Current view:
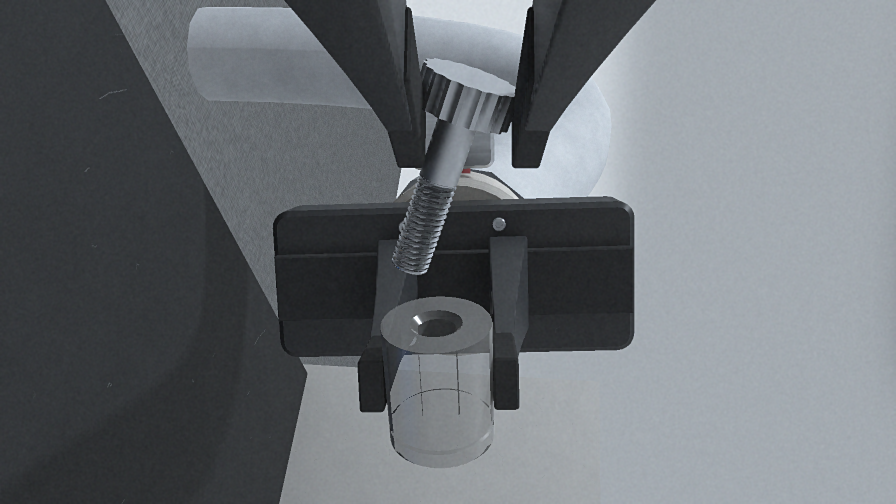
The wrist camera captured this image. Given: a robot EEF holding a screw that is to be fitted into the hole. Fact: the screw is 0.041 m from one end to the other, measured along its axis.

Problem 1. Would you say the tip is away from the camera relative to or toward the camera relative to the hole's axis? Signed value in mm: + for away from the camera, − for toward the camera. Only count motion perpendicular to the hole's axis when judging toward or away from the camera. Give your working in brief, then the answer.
Tip at (409, 265), hole at (436, 323)
Gap along the axis ≈ 14.4 mm
Pushed straight in, it lands at (413, 325)
Its miss has a component of 1.1 px toward the camera
Scale that way ≈ 2.35 px/mm
Offset = 1.1 / 2.35 = 0.5 mm
Answer: -0.5

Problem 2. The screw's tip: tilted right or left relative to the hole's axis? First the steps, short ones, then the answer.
Tip at (409, 265)
30 mm back along its center line: (454, 131)
If it were straight, that would be at (399, 124)
The difference has a component of 54.8 px right
At about 5.24 px/mm, that's 54.8 / 5.24 = 10.5 mm
Its tail end leans asin(10.5 / 30) = 20° that way, so its tip points left
Answer: left

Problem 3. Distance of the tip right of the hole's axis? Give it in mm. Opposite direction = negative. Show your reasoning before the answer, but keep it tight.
Tip at (409, 265), hole at (436, 323)
Gap along the axis ≈ 14.4 mm
Pushed straight in, it lands at (413, 325)
Its miss has a component of 23.0 px left
Scale that way ≈ 4.65 px/mm
Offset = 23.0 / 4.65 = 4.9 mm
Answer: -4.9

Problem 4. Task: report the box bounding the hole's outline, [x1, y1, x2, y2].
[416, 313, 456, 333]

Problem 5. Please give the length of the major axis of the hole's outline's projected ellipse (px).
40 px

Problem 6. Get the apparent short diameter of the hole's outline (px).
20 px

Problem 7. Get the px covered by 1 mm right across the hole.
4.6

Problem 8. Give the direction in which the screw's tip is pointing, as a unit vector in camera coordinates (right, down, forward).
[-0.31, 0.86, 0.40]
